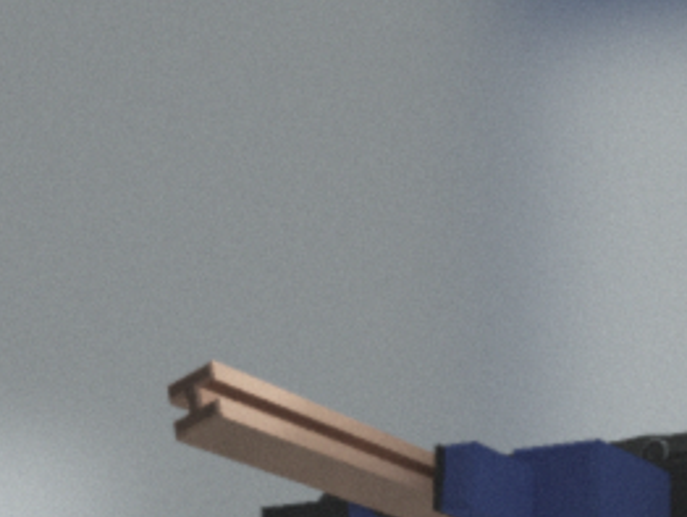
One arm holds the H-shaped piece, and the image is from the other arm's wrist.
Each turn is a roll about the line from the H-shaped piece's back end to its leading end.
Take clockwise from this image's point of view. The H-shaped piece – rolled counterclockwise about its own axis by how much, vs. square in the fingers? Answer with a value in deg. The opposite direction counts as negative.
+17
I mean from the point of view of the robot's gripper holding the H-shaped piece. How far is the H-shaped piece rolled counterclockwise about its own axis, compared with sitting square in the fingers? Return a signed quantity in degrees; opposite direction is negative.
-17
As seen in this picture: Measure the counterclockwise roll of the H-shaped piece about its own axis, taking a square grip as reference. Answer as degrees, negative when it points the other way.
+17
